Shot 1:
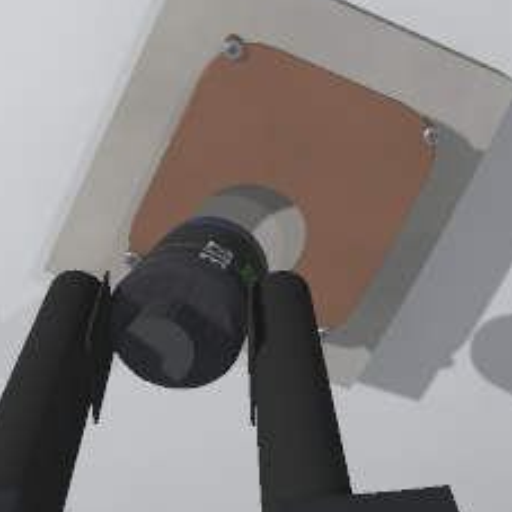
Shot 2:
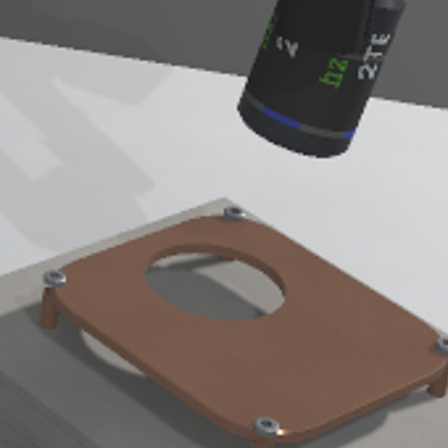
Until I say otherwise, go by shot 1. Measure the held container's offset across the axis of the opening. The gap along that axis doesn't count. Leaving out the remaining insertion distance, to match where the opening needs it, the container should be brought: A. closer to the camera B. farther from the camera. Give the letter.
B
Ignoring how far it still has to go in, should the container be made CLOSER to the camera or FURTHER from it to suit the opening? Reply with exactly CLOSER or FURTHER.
FURTHER
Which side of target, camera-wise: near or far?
Near.
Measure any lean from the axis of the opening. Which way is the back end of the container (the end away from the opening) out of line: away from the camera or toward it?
Toward it
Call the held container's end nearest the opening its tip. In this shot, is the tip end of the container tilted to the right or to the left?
It's tilted to the right.
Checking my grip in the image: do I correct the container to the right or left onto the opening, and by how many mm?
Right, 10.1 mm
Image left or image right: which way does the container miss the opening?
Image left
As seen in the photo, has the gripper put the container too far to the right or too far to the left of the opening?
It has put it too far to the left.
